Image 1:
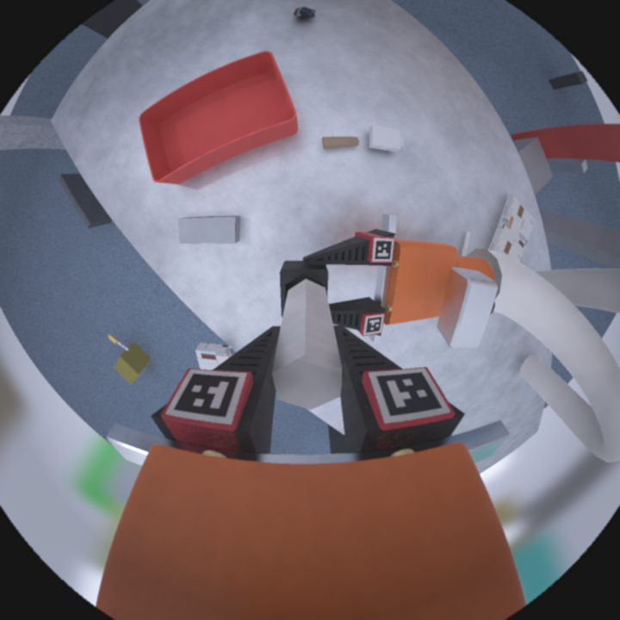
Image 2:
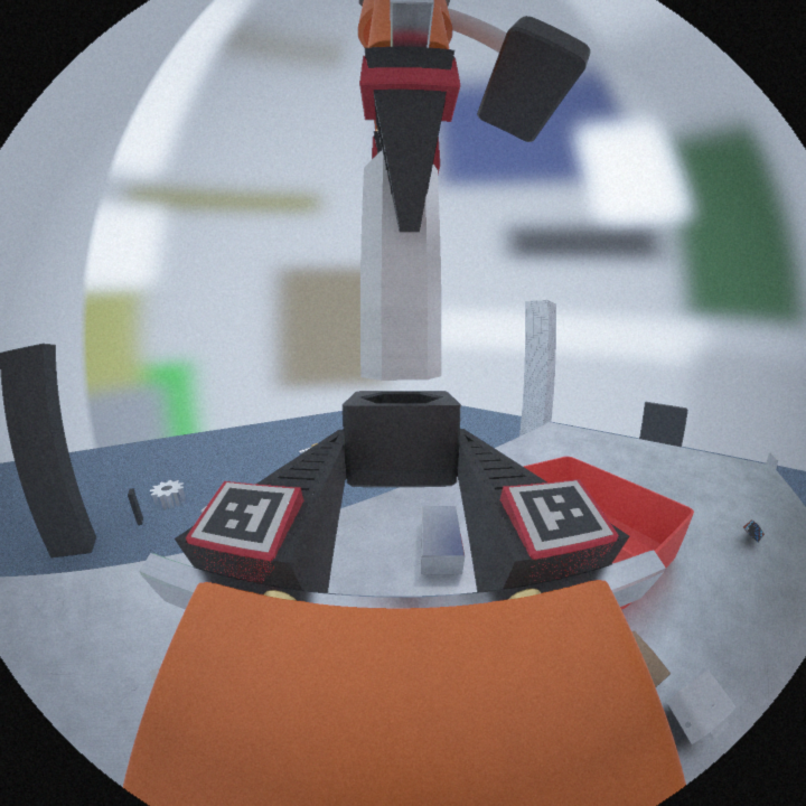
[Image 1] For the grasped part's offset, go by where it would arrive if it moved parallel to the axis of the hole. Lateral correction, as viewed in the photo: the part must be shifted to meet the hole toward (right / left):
Left
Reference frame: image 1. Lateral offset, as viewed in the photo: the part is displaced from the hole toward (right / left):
Right
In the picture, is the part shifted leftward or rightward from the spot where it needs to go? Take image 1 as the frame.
It's shifted rightward.
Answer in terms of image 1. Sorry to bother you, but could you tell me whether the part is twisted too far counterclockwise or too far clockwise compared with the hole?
Counterclockwise
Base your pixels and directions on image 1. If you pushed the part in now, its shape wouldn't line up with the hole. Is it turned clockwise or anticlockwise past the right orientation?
It's turned anticlockwise past it.
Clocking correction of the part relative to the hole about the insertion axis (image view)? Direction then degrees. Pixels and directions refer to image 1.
CW 5 deg
